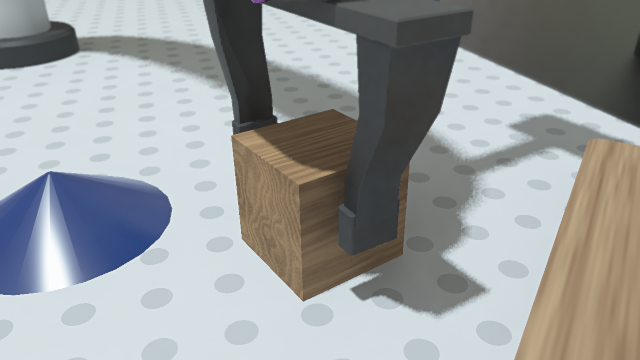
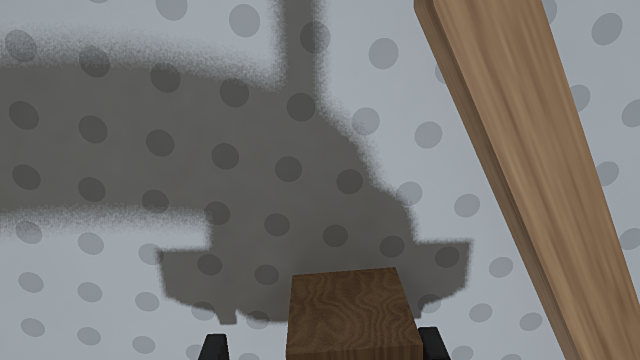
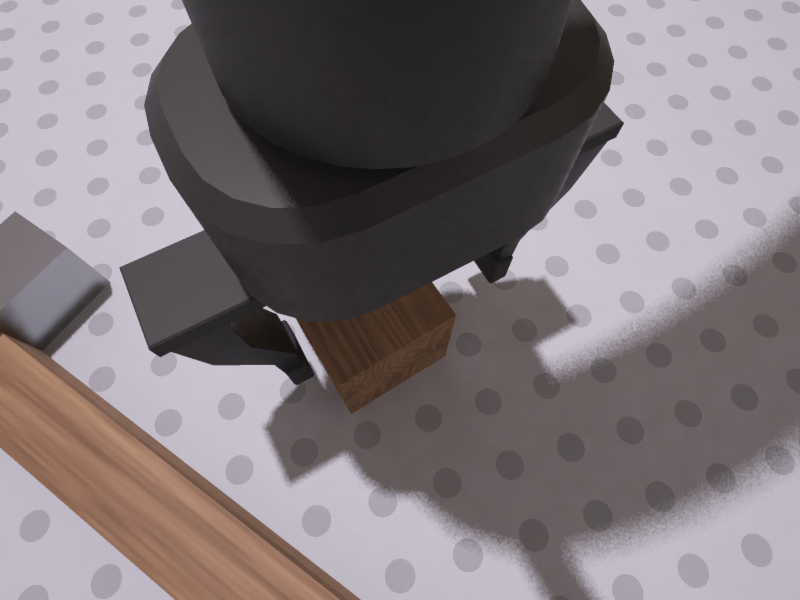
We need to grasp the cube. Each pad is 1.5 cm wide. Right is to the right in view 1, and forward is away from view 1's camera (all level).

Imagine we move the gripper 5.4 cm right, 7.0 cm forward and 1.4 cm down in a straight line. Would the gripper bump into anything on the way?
Yes
